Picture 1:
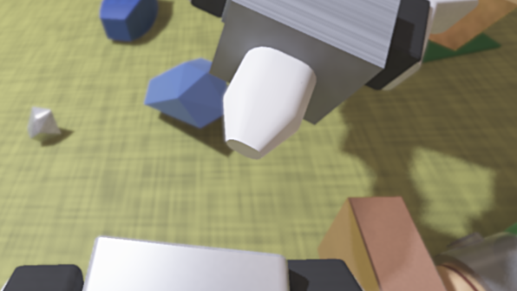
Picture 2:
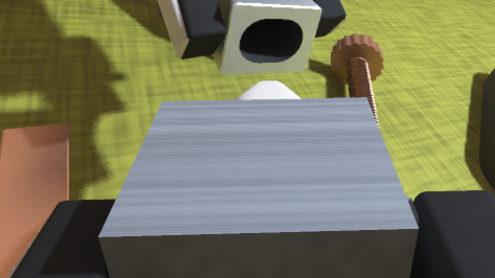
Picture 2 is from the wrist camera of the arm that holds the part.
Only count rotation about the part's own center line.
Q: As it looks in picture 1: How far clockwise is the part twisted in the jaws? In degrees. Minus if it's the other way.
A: 0
